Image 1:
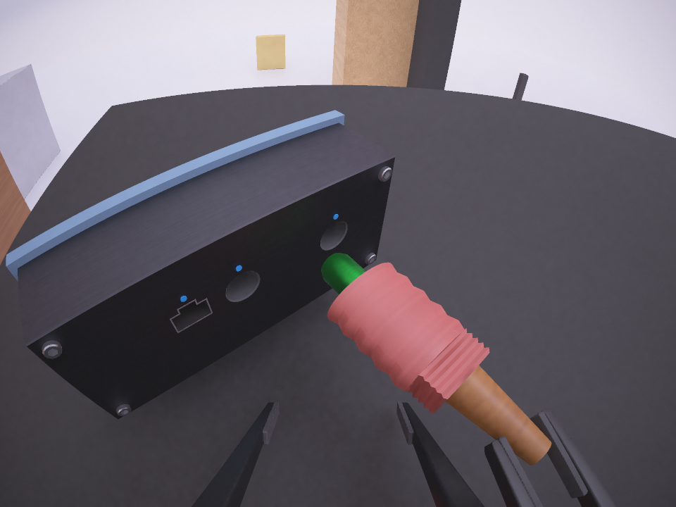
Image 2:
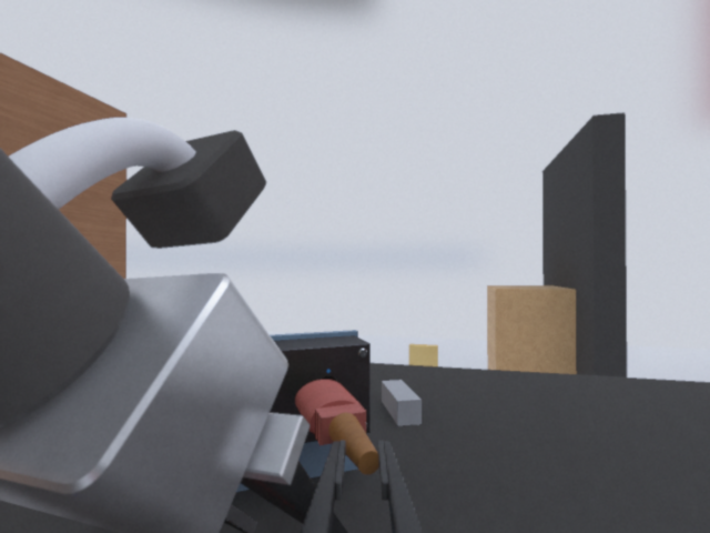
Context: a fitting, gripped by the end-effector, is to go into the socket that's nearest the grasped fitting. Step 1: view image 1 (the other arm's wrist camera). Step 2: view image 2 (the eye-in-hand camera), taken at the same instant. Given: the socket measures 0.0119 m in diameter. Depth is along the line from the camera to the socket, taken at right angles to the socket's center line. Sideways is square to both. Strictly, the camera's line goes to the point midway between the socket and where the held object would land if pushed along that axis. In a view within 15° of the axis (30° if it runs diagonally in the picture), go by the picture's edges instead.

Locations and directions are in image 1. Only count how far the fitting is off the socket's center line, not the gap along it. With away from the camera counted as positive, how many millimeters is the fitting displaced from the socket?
-8 mm
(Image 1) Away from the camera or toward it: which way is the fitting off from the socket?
toward
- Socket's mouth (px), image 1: (334, 235)
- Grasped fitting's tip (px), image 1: (331, 263)
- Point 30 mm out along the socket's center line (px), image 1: (394, 288)
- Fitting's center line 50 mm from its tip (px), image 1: (449, 371)
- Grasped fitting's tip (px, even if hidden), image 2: (315, 389)
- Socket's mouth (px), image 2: (328, 386)
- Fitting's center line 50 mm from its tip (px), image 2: (340, 423)
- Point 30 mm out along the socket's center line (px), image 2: (342, 402)
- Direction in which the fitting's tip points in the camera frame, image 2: [-0.34, 0.00, 0.94]
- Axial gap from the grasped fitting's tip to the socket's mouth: 11 mm
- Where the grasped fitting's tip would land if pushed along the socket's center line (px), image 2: (311, 383)
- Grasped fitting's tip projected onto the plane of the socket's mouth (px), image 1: (310, 243)
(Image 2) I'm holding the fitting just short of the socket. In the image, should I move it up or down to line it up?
down
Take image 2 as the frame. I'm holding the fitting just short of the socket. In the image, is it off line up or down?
up
